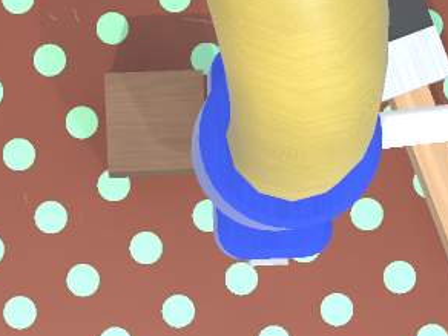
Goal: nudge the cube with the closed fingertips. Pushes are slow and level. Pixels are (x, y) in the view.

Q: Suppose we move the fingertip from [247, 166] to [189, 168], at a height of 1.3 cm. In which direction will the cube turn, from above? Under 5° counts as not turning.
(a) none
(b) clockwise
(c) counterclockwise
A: b
